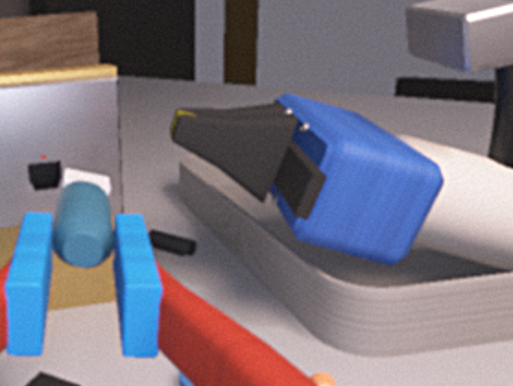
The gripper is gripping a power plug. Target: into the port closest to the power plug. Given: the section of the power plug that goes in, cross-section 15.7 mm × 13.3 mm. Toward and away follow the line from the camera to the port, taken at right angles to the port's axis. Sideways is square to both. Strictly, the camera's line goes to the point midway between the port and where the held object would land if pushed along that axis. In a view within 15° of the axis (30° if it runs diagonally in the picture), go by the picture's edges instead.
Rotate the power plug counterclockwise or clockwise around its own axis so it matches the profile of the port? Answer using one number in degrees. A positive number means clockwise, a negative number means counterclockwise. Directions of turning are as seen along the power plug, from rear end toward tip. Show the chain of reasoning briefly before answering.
Across its tip, its midline runs from (61, 185) to (104, 194)
Matched to the port, that would run from (61, 191) to (104, 188)
So it's rolled about 15° clockwise
Answer: -15
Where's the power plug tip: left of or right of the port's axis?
Right
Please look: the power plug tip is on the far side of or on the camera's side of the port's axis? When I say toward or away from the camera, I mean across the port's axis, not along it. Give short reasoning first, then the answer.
Tip at (83, 190), port at (45, 176)
Gap along the axis ≈ 66.4 mm
Pushed straight in, it lands at (58, 149)
Its miss has a component of 17.5 px towards the camera
Scale that way ≈ 2.04 px/mm
Offset = 17.5 / 2.04 = 8.6 mm
Answer: Camera's side
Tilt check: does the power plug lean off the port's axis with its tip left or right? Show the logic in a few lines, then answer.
Tip at (83, 190)
50 mm back along its center line: (83, 245)
If it were straight, that would be at (114, 240)
The difference has a component of 30.2 px left
At about 3.56 px/mm, that's 30.2 / 3.56 = 8.5 mm
Its rear end leans asin(8.5 / 50) = 10° that way, so its tip points right
Answer: Right
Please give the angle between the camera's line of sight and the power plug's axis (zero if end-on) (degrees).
18
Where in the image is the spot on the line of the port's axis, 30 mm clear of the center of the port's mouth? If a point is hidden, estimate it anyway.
(53, 194)
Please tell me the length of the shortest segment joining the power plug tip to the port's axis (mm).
14.1
